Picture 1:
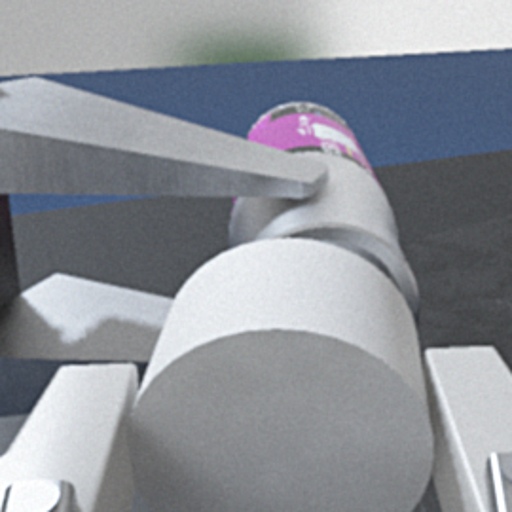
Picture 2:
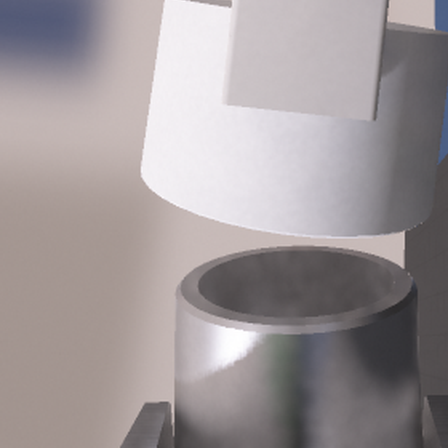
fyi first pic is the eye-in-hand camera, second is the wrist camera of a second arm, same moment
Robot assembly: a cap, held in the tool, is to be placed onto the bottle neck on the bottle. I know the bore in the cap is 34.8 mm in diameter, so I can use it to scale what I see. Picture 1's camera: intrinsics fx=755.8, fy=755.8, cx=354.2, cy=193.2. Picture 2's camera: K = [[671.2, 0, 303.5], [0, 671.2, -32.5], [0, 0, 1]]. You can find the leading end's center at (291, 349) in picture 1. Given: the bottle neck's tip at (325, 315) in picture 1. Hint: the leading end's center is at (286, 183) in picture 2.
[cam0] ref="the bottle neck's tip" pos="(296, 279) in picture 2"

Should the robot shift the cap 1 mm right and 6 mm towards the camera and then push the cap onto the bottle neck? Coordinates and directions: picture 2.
Not yet. That move goes the wrong way. Tilt the cap's back end 8° left and 5° away from the camera, pivoting on its leading end. Move the cap 1 mm right and 6 mm away from the camera. Then push it straight on.
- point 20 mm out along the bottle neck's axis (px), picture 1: (334, 372)
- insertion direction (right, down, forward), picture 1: [-0.10, -0.27, 0.96]
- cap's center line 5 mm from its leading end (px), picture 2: (291, 146)
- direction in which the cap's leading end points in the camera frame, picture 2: [-0.13, 0.99, -0.04]
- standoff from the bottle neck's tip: 14 mm
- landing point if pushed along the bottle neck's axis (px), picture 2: (288, 294)
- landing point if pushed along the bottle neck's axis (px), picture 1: (289, 310)
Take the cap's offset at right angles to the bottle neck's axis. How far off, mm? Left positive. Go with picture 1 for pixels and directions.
6 mm
